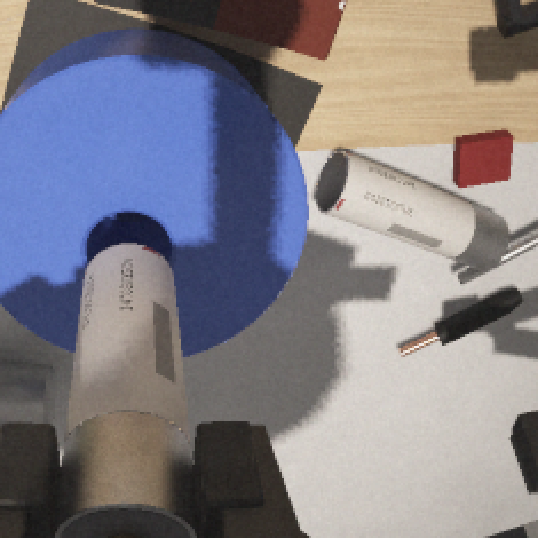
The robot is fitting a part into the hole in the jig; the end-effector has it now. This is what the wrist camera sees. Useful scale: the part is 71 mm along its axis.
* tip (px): x=128, y=282
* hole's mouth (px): x=128, y=253
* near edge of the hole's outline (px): x=129, y=214
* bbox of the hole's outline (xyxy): [85, 214, 172, 289]
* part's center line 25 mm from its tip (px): x=128, y=350
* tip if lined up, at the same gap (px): x=128, y=284
